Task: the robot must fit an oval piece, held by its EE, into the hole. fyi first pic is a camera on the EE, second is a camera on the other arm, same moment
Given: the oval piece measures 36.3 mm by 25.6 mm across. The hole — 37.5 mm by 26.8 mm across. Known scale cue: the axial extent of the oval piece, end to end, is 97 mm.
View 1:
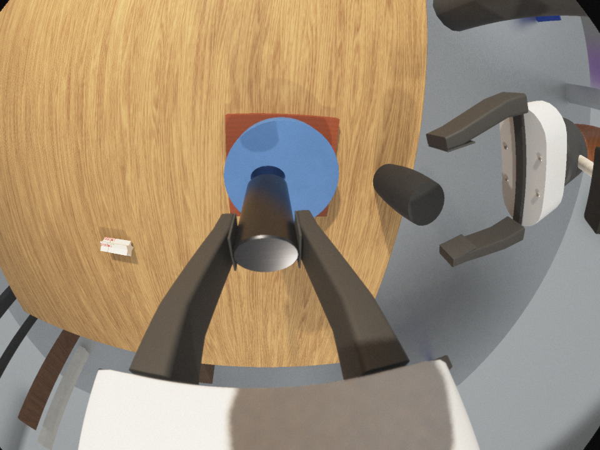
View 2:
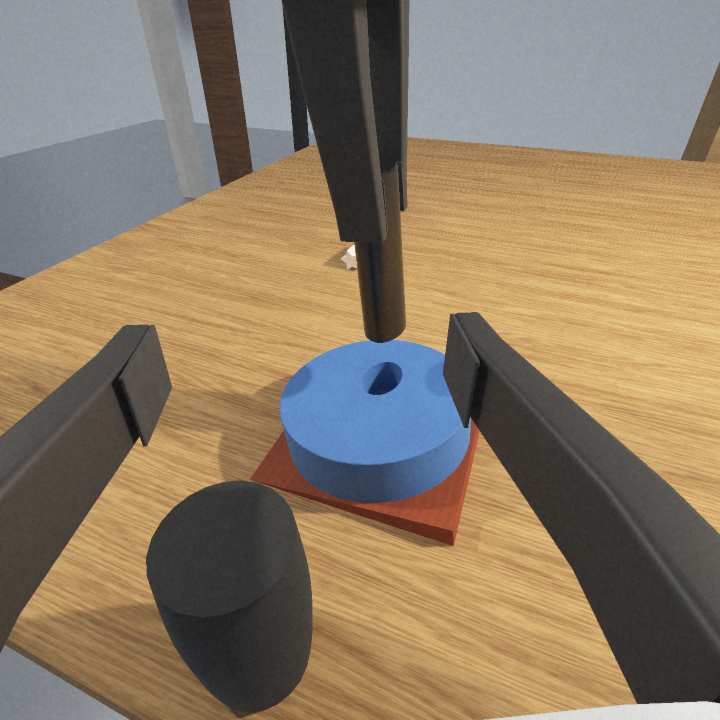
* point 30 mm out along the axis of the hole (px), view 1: (267, 188)
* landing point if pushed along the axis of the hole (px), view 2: (389, 378)
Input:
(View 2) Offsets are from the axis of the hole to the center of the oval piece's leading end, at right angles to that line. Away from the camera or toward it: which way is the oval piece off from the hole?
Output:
toward
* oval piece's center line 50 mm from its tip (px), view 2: (379, 253)
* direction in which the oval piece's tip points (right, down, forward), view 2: [0.10, 0.82, 0.57]
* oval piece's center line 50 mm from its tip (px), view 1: (266, 213)
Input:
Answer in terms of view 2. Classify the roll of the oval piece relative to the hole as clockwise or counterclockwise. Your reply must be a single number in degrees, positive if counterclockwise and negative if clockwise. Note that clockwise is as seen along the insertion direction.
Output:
3
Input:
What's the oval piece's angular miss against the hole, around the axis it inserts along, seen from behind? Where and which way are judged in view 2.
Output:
3 degrees counterclockwise
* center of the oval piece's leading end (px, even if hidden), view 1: (267, 187)
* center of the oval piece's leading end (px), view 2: (385, 328)
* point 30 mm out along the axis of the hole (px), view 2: (378, 341)
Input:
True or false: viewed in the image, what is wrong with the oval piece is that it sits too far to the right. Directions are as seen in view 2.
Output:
True
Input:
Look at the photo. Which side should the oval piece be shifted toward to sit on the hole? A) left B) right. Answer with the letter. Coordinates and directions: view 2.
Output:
A
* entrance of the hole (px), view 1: (267, 177)
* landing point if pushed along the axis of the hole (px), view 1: (267, 172)
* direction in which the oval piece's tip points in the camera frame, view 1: [-0.09, -0.54, 0.84]
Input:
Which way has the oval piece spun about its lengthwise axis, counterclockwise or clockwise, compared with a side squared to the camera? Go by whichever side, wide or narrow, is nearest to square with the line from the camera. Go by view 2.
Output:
clockwise
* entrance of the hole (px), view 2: (382, 377)
